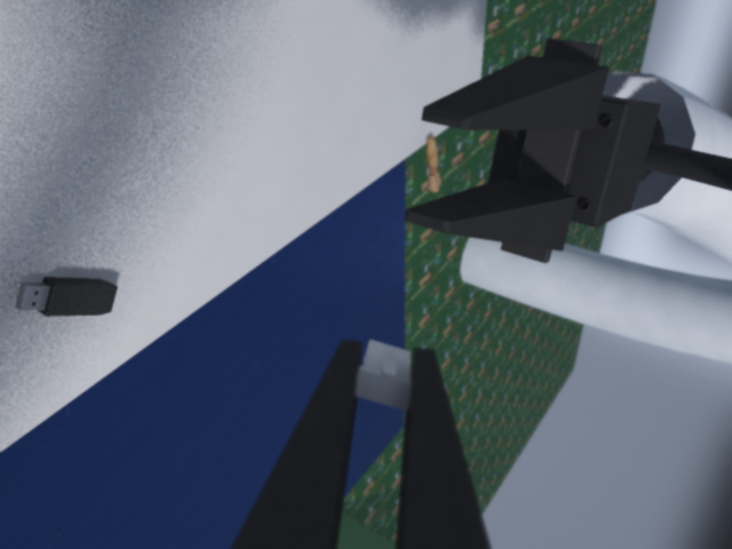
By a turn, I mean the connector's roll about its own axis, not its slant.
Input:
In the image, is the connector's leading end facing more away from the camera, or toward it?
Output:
away

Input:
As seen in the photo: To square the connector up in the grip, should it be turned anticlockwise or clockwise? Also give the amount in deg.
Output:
anticlockwise, 11°

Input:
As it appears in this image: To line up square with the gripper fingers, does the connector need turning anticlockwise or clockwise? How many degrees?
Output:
anticlockwise, 11°

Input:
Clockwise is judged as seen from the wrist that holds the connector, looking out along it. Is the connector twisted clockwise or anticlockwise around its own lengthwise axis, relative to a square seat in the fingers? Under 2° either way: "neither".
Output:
clockwise

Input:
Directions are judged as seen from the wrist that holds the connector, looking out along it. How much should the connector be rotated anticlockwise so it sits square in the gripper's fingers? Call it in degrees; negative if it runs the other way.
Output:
11
